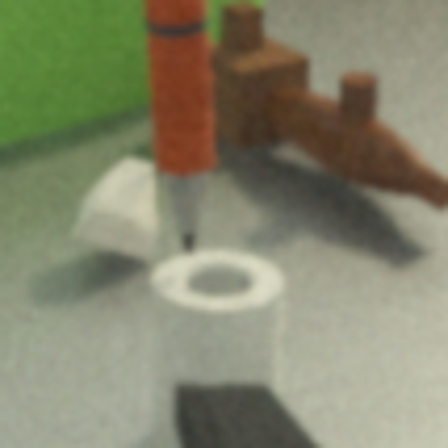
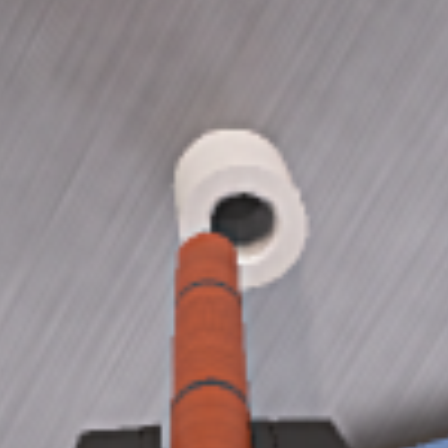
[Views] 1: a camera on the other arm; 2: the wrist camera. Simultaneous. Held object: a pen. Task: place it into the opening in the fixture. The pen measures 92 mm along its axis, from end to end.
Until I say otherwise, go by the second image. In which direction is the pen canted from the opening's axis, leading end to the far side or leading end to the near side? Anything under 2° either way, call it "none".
none
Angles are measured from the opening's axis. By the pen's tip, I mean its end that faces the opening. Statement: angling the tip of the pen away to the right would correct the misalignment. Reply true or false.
false
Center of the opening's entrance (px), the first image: (218, 279)
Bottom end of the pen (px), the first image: (189, 253)
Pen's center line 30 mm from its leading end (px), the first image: (177, 37)
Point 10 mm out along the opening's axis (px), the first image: (219, 209)
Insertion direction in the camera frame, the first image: [0.07, 0.86, 0.51]
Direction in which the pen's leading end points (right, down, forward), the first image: [0.12, 0.86, 0.49]
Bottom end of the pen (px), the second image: (206, 232)
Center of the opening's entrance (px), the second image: (243, 227)
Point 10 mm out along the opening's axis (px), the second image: (248, 246)
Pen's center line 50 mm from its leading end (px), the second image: (209, 372)
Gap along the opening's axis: 2.1 mm
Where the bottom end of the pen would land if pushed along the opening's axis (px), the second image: (205, 228)
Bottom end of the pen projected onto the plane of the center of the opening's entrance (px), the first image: (189, 268)
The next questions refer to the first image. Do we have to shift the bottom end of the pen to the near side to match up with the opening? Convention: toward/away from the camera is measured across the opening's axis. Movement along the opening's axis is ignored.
Yes
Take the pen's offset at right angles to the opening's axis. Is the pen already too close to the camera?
No
